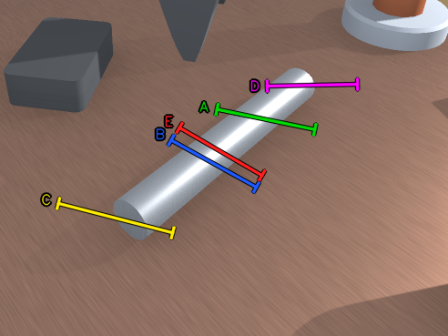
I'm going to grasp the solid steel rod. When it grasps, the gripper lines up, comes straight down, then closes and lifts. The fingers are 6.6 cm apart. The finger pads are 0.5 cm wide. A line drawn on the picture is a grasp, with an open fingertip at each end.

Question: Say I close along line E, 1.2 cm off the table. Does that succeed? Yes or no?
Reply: Yes
